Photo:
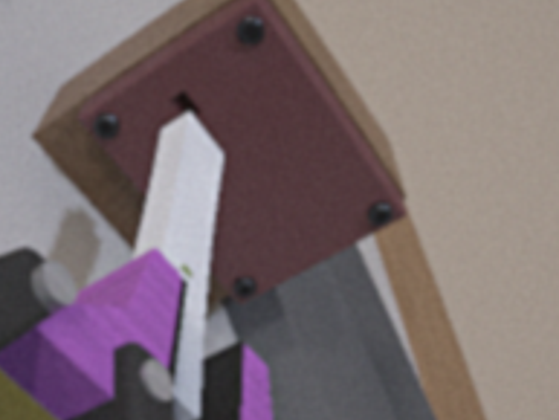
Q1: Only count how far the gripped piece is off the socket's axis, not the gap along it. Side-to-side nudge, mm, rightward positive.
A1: -3.2 mm

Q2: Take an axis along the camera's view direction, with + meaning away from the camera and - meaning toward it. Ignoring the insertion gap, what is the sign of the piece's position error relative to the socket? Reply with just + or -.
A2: -
